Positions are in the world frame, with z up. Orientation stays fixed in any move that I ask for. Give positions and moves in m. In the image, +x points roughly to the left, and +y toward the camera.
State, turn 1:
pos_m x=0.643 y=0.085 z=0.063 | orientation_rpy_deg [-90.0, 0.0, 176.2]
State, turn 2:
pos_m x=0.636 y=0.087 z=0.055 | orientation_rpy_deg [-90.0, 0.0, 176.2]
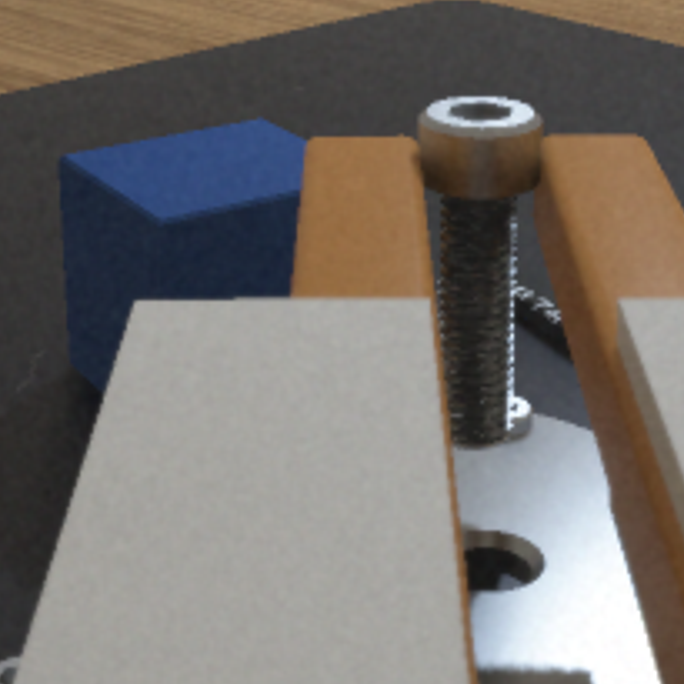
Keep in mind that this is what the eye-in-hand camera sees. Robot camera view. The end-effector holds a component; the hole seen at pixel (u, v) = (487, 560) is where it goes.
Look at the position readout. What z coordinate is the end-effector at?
0.055

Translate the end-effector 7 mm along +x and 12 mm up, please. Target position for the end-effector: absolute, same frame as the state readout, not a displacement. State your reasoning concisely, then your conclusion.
Now at x=0.636 y=0.087 z=0.055
Move by x=0.007 y=0.000 z=0.012
x: 0.636 + 0.007 = 0.643
y: 0.087 + 0.000 = 0.087
z: 0.055 + 0.012 = 0.067
Answer: x=0.643 y=0.087 z=0.067

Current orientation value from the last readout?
[-90.0, 0.0, 176.2]
